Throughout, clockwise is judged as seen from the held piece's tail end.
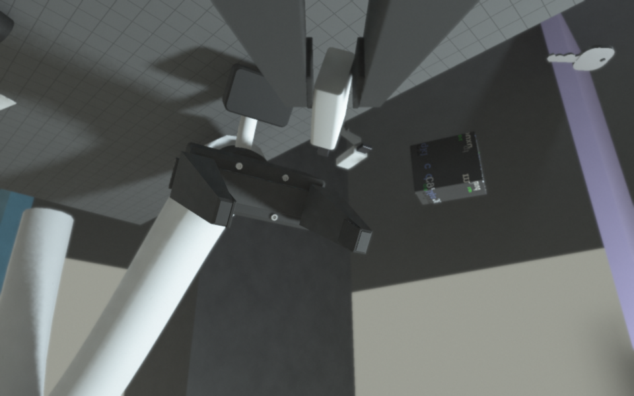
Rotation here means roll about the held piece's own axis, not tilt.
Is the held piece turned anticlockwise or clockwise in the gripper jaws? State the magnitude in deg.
16° clockwise

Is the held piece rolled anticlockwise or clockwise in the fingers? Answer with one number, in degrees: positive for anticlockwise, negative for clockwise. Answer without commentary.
-16
